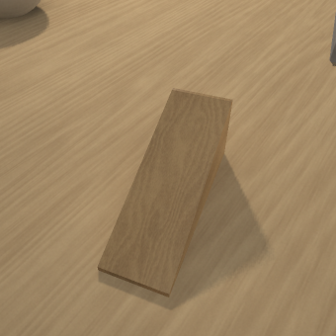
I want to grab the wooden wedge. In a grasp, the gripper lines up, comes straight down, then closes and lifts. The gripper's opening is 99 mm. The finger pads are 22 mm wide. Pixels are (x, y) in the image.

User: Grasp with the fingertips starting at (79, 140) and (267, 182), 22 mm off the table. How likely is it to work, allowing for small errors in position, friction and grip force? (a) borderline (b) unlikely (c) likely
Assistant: c
